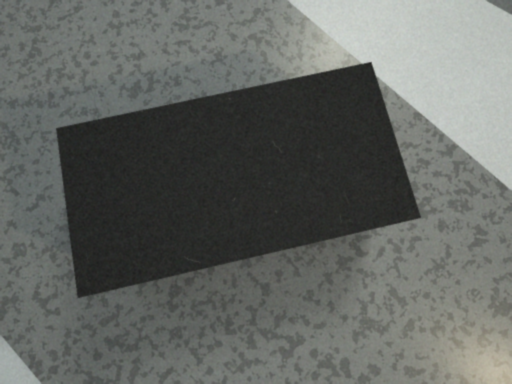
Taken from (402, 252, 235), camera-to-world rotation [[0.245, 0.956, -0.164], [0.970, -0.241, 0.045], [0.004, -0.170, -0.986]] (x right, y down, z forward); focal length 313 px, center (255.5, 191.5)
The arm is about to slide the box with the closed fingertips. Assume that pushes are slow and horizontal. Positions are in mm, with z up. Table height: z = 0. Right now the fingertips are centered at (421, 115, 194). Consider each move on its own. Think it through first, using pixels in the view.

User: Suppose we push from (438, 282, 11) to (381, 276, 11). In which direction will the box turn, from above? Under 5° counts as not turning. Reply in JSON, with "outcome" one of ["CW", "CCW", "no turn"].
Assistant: Center of mass: (237, 184)
Path: (310, 286) to (279, 209)
Looking along the push, its line passes 22 mm right of the center of mass.
Pushing on the right turns it counterclockwise.
Answer: {"outcome": "CCW"}

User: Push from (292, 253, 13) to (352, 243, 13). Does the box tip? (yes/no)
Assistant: Center of mass: (237, 184)
Path: (220, 102) to (226, 180)
The push is 13 mm up, and the edge of the base is 46 mm past the center of mass.
Tipping takes table friction over about 3.5, and most tables have less.
Answer: no

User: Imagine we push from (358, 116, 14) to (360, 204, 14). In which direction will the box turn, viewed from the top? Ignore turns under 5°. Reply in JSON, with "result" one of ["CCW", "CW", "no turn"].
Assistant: Center of mass: (237, 184)
Path: (50, 232) to (174, 204)
The line of the push goes through the center of mass.
That leaves almost no lever to turn it.
Answer: {"result": "no turn"}
